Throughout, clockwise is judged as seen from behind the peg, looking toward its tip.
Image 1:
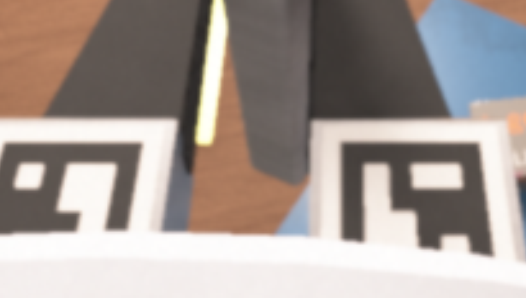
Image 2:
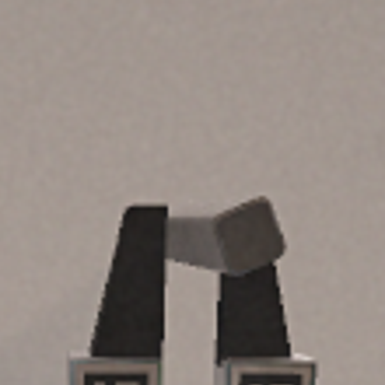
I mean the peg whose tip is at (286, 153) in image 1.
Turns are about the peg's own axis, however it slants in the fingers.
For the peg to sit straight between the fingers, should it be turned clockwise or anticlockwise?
anticlockwise
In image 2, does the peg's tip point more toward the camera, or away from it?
toward
